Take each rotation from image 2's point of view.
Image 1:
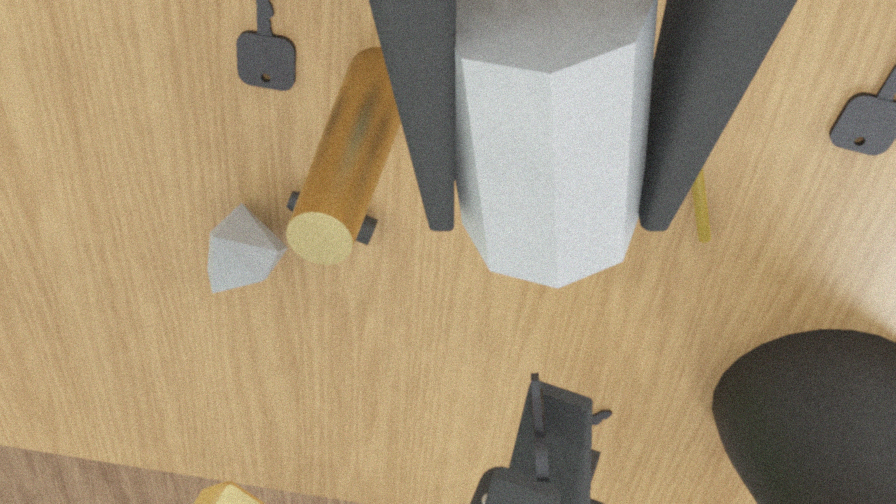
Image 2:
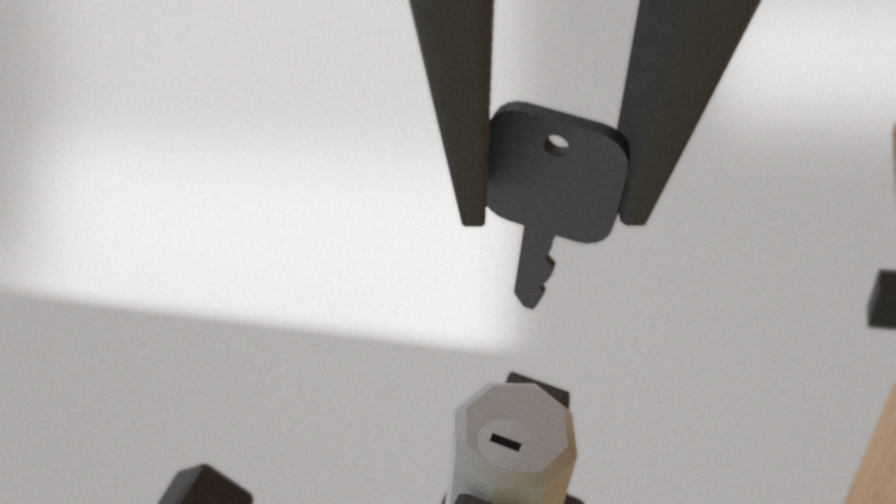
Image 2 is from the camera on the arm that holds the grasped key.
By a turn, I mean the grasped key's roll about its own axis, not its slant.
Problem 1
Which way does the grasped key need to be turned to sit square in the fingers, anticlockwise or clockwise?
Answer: Anticlockwise
